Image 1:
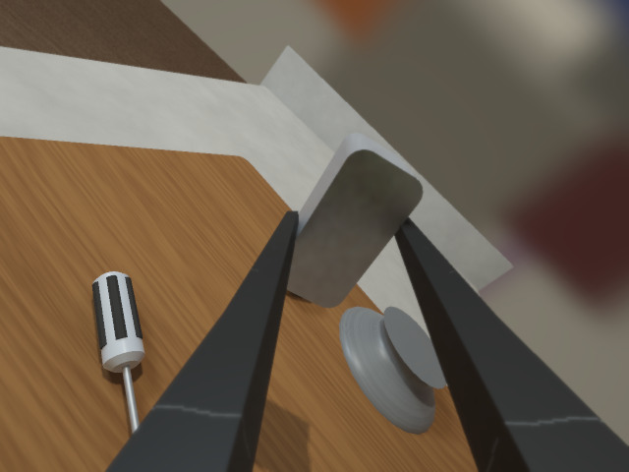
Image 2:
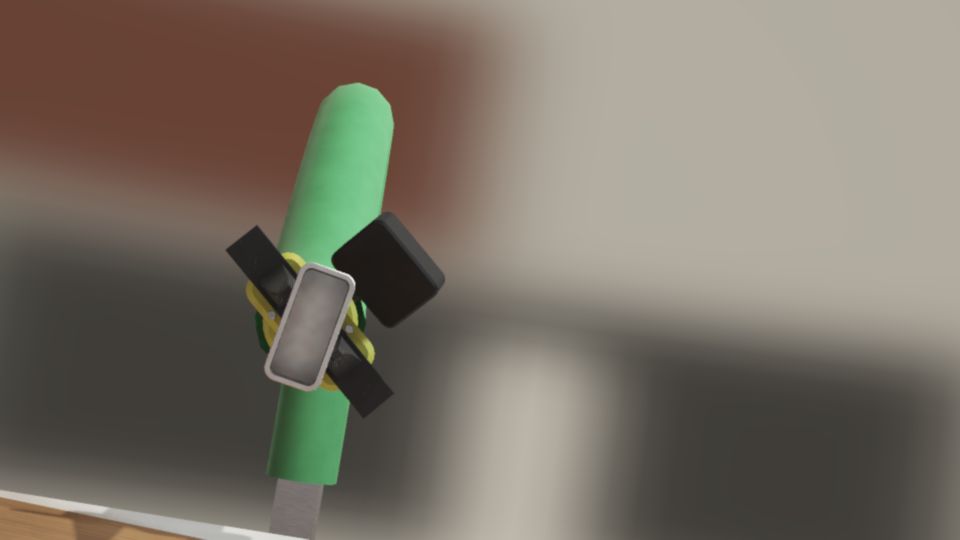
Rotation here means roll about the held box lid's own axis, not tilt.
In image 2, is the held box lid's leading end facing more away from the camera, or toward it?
Toward

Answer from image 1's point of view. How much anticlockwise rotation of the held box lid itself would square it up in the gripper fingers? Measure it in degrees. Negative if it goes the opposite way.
31
